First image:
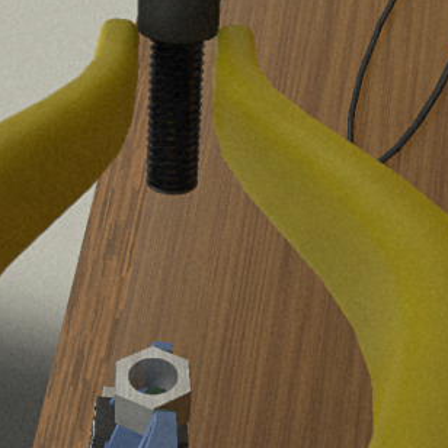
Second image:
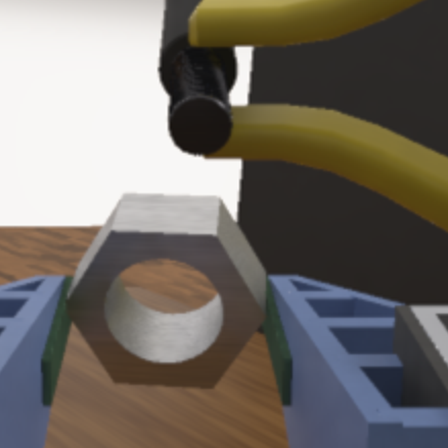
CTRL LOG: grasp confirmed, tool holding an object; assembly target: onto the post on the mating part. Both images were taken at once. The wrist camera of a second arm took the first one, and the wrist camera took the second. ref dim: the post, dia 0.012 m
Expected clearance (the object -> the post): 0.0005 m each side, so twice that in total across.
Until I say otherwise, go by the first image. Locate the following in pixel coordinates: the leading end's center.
[153, 375]
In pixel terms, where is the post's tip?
[171, 184]
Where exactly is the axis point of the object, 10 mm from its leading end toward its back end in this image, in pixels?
[152, 404]
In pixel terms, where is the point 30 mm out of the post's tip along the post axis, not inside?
[167, 296]
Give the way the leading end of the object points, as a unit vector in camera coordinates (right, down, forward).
[0.05, -0.91, -0.42]
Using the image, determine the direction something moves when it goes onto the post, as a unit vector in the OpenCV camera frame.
[0.05, -0.94, -0.35]
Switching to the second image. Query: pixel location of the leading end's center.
[171, 267]
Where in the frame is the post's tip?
[200, 126]
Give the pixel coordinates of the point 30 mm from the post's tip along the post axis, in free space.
[202, 195]
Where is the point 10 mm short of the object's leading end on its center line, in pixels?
[163, 311]
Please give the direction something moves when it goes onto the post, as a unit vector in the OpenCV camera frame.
[0.02, -0.35, 0.94]
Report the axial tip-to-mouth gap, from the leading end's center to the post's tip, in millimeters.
57 mm
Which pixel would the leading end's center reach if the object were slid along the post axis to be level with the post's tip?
[177, 112]
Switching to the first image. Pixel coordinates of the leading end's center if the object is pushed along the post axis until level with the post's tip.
[159, 175]
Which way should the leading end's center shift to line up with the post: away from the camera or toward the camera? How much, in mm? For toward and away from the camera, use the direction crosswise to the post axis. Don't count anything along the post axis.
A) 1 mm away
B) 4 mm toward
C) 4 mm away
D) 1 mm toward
B
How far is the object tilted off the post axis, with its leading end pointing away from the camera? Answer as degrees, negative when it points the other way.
-4
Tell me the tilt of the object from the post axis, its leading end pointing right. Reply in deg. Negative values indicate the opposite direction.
0
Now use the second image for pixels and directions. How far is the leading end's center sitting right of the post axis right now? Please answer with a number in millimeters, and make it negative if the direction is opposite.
-4
